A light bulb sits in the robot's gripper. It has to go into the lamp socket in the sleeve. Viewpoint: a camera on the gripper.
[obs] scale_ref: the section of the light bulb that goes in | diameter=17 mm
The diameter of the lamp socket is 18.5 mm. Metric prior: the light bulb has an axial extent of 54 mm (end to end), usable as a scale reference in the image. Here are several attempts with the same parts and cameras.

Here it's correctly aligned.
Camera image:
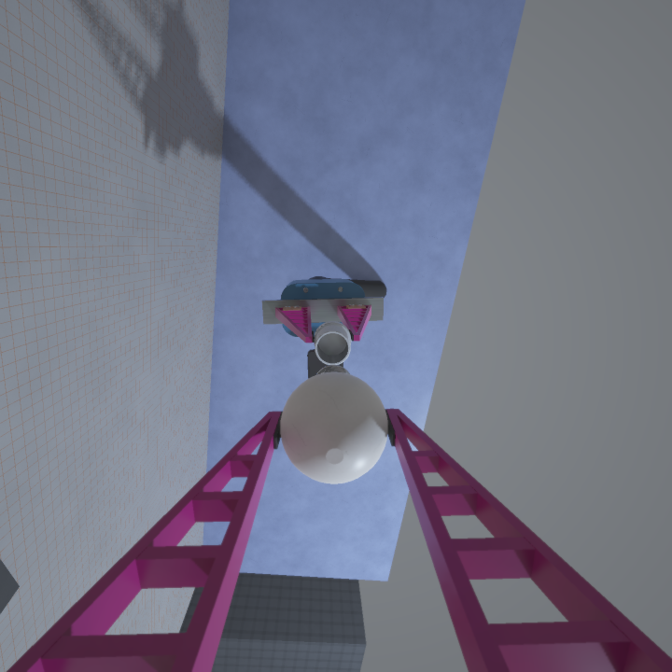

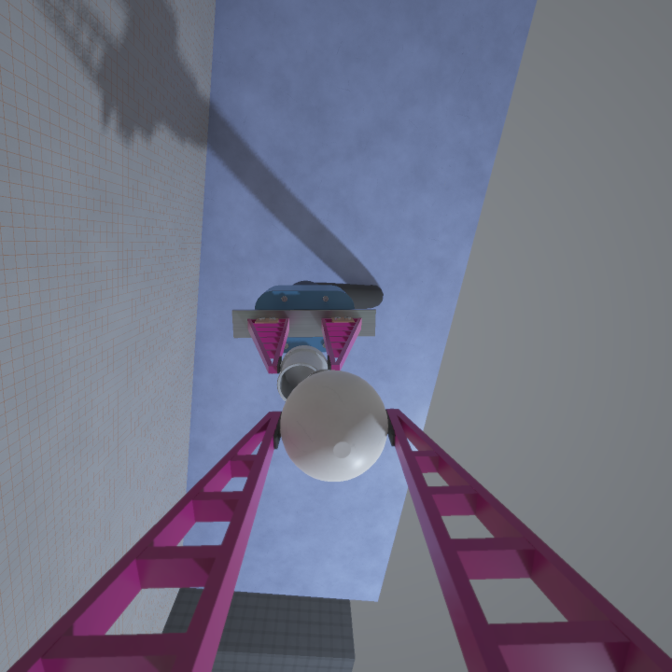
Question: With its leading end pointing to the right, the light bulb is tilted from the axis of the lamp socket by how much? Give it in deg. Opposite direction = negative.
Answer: -6

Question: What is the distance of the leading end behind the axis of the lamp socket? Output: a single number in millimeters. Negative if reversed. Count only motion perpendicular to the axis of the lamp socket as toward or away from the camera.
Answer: -2.5

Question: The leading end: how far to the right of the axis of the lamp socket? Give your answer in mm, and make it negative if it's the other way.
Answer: 9.7
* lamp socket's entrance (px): (300, 385)
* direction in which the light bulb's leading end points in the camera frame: [-0.13, -0.16, 0.98]
